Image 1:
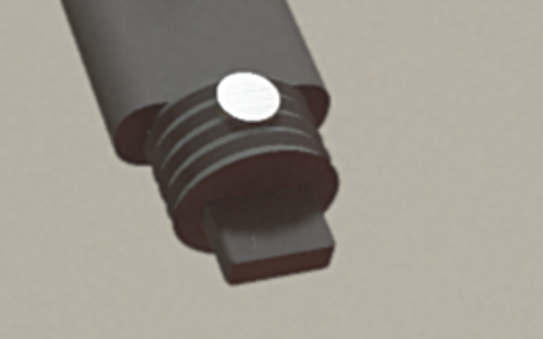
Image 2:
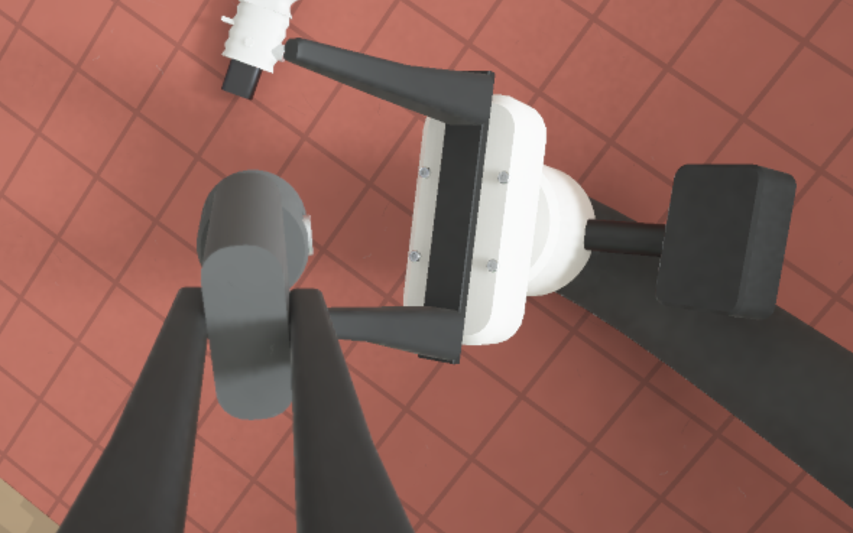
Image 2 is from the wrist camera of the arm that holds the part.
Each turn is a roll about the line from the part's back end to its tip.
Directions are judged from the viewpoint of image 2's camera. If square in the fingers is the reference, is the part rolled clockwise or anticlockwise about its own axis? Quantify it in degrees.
Anticlockwise, 6.1°
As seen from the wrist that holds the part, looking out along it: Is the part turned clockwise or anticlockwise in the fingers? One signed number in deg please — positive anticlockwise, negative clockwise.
6.1
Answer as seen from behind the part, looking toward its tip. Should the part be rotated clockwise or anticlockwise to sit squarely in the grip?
Clockwise
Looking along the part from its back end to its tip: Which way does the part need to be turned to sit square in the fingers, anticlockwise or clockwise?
Clockwise
